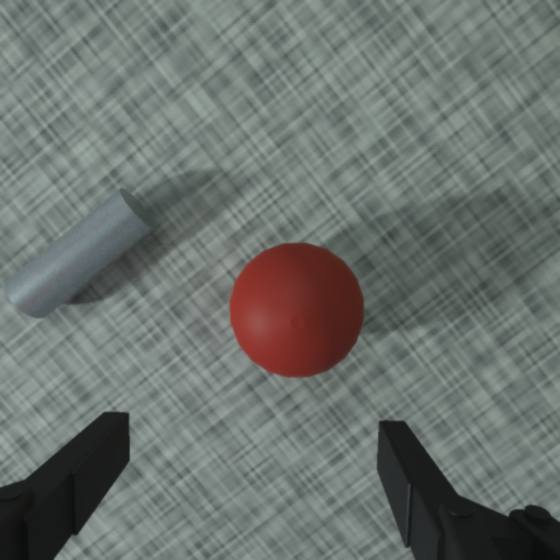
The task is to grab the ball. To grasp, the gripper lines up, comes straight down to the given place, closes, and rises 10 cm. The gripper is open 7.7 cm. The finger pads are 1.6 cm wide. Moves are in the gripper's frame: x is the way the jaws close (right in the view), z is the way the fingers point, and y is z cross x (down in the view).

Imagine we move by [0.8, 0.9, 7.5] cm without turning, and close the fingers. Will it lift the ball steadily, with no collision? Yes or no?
No

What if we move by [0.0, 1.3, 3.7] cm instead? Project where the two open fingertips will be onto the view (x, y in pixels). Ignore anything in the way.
[163, 425] and [357, 432]

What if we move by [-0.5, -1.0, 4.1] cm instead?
[154, 365] and [347, 371]

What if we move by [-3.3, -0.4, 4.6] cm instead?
[89, 374] and [275, 379]

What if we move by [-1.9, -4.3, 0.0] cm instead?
[65, 299] and [319, 306]

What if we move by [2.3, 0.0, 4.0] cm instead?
[222, 393] and [416, 399]

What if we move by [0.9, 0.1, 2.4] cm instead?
[177, 411] and [389, 417]
